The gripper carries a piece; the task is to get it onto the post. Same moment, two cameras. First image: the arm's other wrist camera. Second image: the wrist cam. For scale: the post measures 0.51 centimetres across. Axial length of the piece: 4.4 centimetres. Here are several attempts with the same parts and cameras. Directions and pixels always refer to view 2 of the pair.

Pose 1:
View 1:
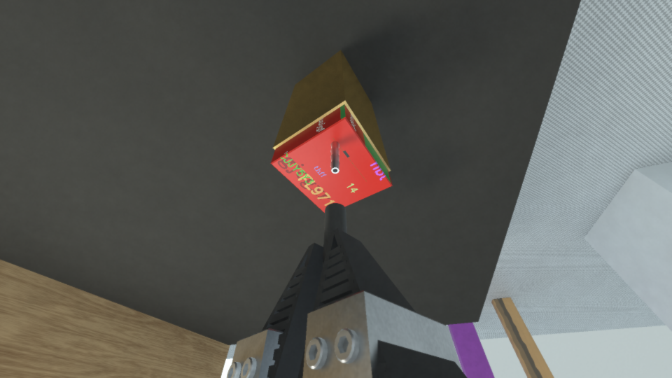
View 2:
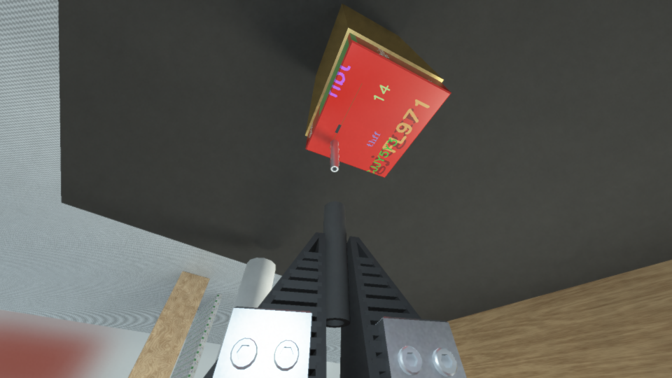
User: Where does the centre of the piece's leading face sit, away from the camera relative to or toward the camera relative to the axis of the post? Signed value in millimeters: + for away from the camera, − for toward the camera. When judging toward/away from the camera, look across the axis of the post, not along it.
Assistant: 0
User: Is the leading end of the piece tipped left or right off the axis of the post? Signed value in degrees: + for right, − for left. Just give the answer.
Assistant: 0.0
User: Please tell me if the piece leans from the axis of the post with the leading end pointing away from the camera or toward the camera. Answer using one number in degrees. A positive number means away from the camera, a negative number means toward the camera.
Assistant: 0.0
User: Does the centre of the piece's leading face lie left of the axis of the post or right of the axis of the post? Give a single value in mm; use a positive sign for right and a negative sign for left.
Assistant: 0
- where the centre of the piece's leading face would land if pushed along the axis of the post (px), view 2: (334, 169)

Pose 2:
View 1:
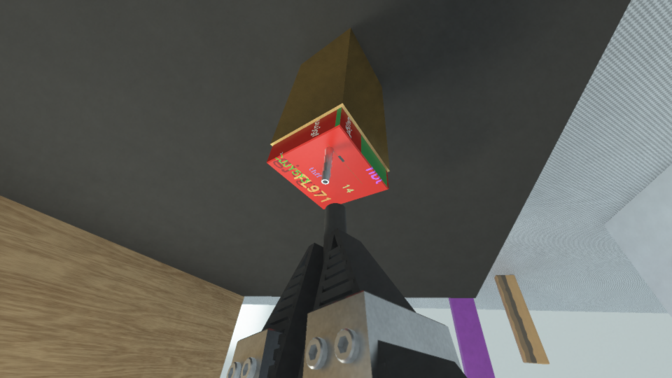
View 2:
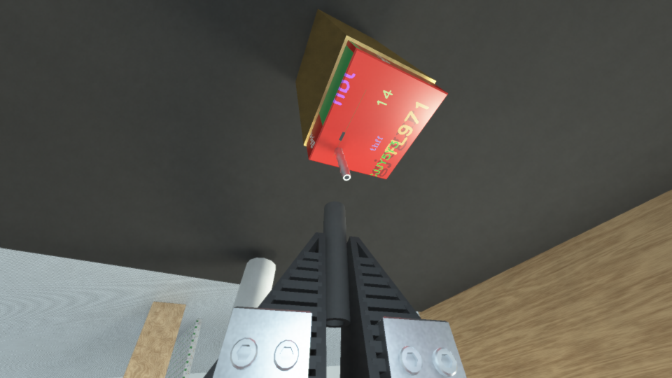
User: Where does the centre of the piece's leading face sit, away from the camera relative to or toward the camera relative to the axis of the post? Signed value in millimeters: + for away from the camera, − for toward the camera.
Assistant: -4
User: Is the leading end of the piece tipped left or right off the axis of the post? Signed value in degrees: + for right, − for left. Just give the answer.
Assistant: 9.5
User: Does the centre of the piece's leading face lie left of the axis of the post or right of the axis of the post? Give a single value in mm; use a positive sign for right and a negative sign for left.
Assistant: -9
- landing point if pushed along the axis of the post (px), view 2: (327, 176)

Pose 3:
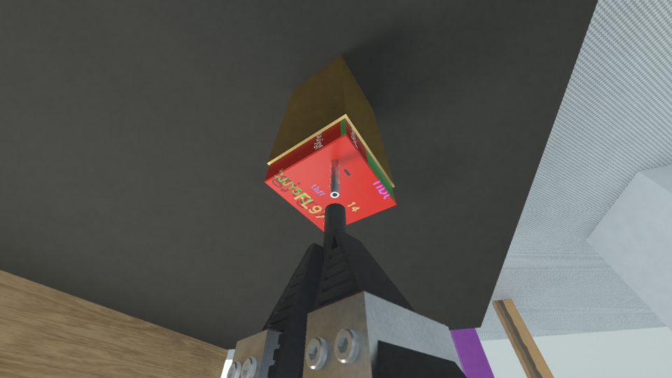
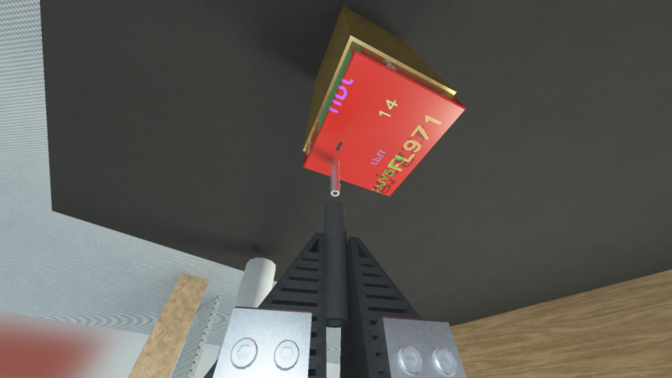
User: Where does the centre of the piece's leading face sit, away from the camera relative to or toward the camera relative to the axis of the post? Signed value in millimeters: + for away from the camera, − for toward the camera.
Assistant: 0
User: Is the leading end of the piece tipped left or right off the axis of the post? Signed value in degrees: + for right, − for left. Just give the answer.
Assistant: 0.4
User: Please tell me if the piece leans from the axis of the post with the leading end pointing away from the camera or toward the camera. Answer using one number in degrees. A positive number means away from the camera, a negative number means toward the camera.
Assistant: 0.1
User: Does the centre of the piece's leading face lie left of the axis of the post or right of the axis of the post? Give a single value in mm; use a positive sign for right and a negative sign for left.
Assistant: 0
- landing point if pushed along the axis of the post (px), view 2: (335, 193)

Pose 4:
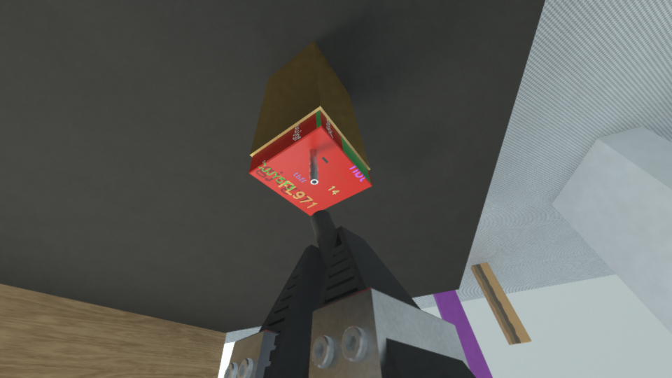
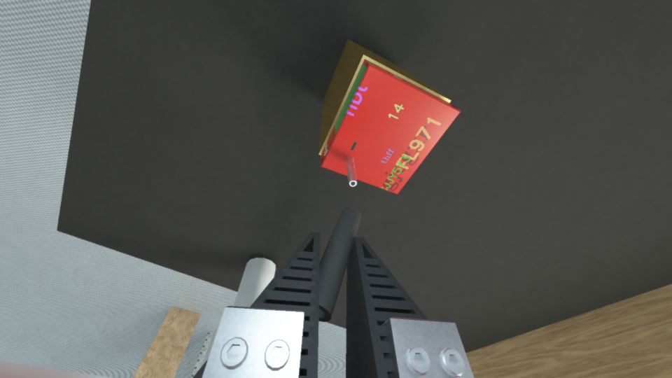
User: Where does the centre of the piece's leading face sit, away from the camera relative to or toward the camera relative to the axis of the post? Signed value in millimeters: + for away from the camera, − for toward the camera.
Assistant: -1
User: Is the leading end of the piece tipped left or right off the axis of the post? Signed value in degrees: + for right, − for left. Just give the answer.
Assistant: 17.1
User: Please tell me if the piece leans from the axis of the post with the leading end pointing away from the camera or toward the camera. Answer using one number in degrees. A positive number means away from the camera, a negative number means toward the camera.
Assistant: 5.7
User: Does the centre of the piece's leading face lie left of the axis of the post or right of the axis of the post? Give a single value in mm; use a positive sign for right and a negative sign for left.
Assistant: -3
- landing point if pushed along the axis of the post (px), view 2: (347, 182)
